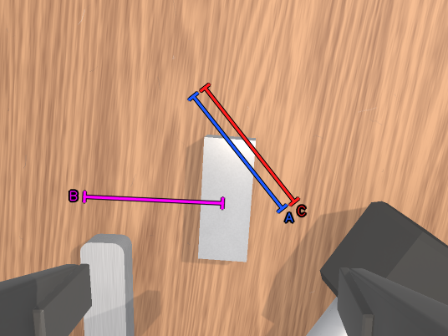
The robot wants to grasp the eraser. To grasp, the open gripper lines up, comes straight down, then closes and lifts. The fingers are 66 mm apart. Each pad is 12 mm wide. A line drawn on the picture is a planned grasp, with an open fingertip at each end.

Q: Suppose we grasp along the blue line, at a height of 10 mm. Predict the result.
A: It slips out as the fingers close.
